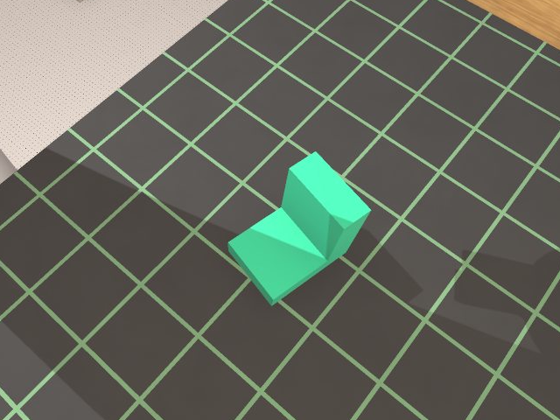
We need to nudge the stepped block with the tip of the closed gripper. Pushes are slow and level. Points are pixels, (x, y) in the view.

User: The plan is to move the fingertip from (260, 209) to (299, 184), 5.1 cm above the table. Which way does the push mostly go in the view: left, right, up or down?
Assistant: right

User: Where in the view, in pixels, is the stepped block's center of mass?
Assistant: (304, 228)

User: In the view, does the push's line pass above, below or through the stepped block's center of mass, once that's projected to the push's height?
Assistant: Above it

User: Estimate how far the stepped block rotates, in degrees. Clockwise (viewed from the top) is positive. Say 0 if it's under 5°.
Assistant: 29
